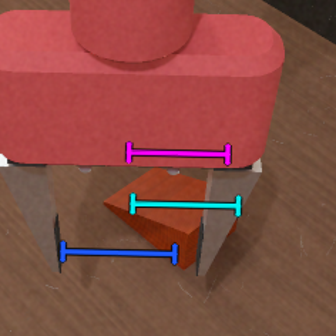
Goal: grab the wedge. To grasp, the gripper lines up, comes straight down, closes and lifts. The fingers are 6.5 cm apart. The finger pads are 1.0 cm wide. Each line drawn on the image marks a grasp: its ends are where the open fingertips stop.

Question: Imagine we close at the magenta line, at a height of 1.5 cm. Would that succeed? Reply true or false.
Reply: false
